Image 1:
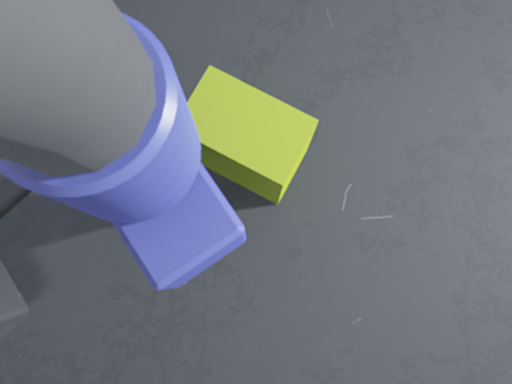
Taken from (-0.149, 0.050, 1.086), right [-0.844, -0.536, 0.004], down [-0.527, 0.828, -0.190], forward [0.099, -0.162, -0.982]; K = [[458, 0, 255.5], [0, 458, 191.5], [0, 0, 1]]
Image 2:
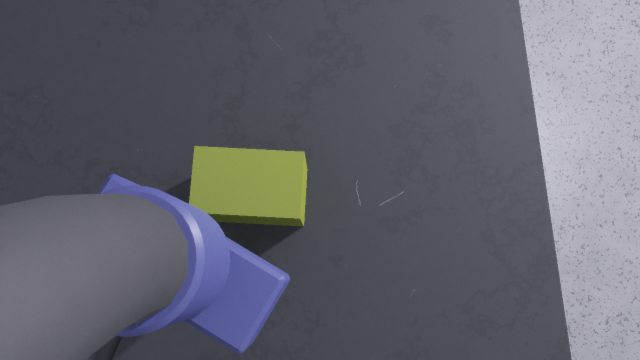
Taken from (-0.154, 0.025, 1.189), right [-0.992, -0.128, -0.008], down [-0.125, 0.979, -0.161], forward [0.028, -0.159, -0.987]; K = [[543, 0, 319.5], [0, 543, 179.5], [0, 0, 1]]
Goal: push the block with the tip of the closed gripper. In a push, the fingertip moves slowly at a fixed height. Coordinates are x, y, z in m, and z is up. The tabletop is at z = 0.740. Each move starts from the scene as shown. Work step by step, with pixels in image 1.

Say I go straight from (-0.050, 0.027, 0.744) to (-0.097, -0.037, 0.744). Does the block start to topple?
Center of mass: (246, 140)
Path: (161, 184) to (258, 147)
The push is 0.004 m up, and the edge of the base is 0.028 m past the center of mass.
Tipping takes table friction over about 7.0, and most tables have less.
Answer: No.

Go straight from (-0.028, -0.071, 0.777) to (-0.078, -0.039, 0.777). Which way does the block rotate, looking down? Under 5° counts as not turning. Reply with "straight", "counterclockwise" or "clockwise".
Center of mass: (246, 140)
Path: (204, 47) to (237, 116)
Looking along the push, its line passes 0.001 m left of the center of mass.
The fingertip meets that side 53° from head-on, so it slides along it, and the force ends up right of the center of mass.
That turns it counterclockwise.
Answer: counterclockwise
